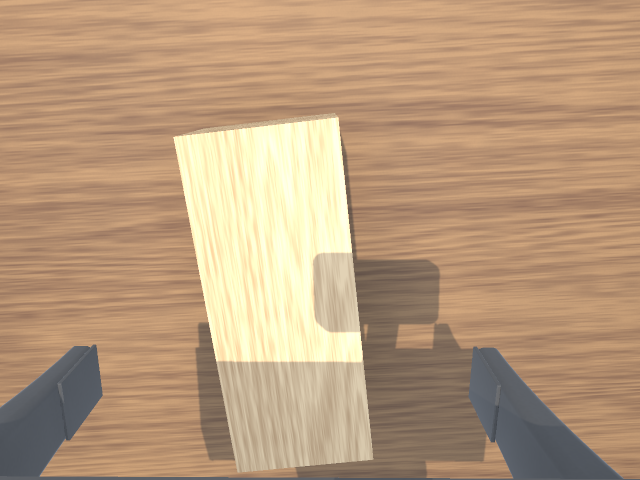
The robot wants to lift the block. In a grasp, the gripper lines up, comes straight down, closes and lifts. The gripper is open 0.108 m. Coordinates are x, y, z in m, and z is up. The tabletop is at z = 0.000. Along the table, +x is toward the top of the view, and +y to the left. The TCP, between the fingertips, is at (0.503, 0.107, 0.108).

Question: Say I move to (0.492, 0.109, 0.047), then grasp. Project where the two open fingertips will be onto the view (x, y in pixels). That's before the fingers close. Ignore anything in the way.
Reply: (159, 316) and (420, 317)

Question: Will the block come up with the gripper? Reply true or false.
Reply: true

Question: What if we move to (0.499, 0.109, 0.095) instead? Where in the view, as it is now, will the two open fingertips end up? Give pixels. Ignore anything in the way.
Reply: (111, 361) and (450, 362)

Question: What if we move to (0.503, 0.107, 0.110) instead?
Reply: (96, 374) and (472, 375)
